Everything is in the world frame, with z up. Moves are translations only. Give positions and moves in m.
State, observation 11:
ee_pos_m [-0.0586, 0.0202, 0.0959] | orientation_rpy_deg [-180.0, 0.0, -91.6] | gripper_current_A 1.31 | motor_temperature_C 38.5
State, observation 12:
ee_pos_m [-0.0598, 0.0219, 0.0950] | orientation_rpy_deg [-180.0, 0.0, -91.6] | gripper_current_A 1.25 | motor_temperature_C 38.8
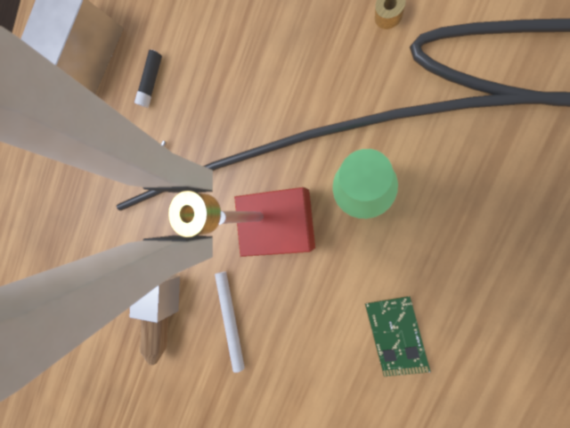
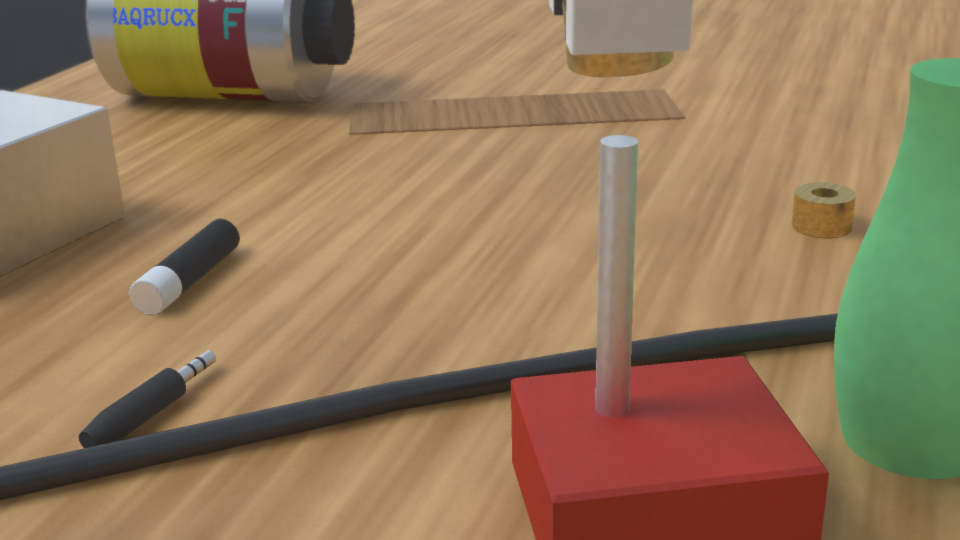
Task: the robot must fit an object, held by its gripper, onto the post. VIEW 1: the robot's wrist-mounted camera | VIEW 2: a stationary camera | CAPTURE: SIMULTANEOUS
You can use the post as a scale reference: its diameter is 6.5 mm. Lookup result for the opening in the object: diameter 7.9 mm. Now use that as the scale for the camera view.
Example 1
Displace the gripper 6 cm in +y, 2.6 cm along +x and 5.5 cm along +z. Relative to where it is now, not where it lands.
[0.0260, 0.0600, 0.0550]
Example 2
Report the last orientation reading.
[-180.0, 0.0, -91.6]
